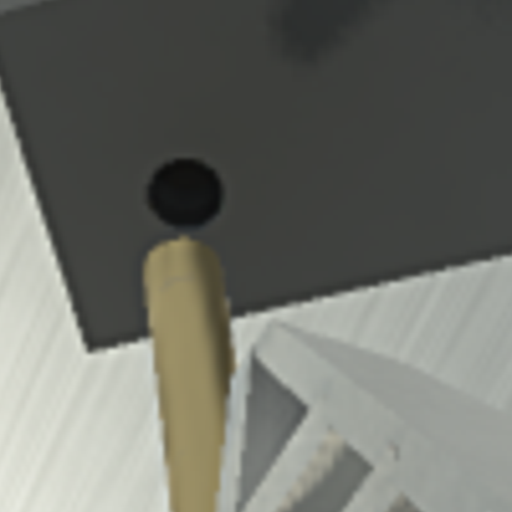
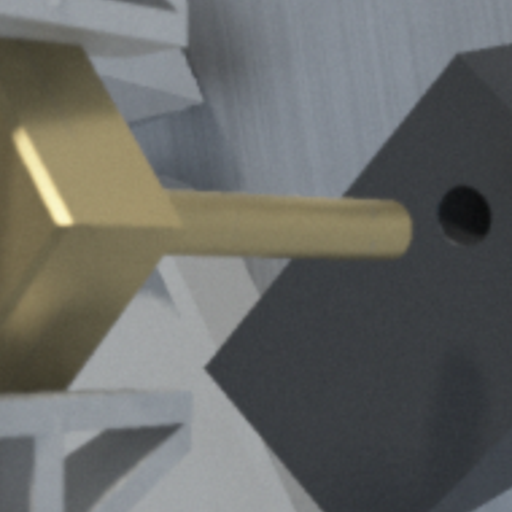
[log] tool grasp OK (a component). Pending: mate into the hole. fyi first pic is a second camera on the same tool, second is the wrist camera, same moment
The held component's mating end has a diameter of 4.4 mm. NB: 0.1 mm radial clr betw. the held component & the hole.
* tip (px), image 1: [182, 270]
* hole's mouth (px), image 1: [186, 194]
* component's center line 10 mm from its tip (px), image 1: [198, 385]
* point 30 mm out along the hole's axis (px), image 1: [179, 412]
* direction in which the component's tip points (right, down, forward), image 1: [0.00, -0.72, 0.69]
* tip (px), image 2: [389, 230]
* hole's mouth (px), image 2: [463, 216]
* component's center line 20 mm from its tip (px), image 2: [179, 223]
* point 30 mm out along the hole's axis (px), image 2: [238, 289]
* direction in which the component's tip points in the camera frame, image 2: [0.76, 0.01, 0.65]
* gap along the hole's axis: 10.7 mm
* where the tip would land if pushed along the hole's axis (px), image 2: [460, 207]
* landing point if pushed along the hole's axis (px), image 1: [184, 204]
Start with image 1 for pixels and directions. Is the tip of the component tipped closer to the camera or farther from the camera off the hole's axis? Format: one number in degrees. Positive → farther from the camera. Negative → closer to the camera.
-15
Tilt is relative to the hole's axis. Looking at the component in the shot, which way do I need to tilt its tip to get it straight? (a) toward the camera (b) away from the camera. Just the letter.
b
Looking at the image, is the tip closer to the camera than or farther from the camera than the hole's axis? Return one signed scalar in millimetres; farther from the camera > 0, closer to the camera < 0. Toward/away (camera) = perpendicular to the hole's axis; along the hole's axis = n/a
0.7
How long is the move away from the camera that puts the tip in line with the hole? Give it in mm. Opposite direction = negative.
-0.7
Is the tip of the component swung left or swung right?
It's swung left.
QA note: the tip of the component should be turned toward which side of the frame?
Right
